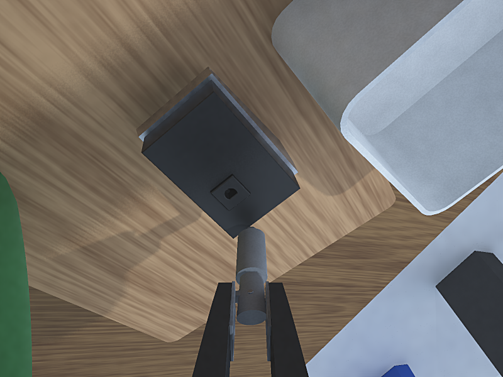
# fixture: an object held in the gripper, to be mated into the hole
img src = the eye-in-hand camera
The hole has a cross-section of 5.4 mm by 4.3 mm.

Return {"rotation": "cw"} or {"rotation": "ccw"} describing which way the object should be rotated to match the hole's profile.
{"rotation": "ccw"}
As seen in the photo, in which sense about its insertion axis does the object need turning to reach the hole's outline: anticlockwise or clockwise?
anticlockwise
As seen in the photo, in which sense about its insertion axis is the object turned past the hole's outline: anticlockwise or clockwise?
clockwise
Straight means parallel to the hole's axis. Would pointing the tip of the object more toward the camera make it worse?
No
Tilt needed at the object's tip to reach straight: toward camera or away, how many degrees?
Toward, 7°
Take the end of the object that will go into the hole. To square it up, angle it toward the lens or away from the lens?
Toward the lens
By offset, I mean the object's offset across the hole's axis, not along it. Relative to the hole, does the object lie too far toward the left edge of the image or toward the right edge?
It lies too far toward the right edge.
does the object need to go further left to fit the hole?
yes
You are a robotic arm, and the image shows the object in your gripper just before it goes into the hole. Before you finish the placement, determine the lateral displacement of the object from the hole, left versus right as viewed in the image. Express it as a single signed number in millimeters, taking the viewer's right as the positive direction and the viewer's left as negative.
+5.7 mm
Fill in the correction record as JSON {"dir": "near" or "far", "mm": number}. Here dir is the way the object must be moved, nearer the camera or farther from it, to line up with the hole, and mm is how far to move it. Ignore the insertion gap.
{"dir": "near", "mm": 20.5}
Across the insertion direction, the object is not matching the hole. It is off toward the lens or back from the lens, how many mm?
Back from the lens, 20.5 mm.
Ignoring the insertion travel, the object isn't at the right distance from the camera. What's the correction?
Bring it closer to the camera.
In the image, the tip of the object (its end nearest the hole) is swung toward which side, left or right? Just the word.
right
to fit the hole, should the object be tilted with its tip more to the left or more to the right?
left
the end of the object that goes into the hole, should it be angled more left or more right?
left
